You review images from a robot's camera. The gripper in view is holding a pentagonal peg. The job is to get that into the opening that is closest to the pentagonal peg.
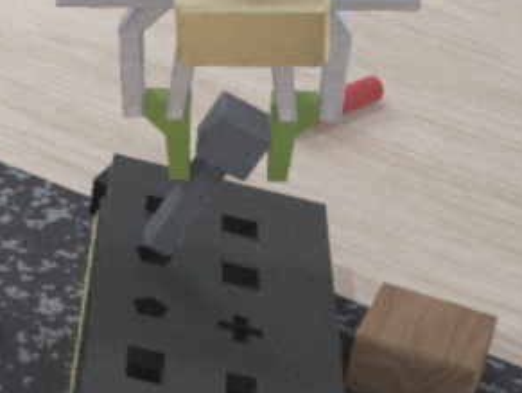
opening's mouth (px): (154, 255)
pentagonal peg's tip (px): (158, 243)
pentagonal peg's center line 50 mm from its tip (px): (228, 142)
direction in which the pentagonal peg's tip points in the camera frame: [-0.45, 0.71, 0.53]
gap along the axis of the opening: 6.0 mm
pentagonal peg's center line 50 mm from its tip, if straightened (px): (193, 128)
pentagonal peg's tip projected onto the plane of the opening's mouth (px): (154, 256)
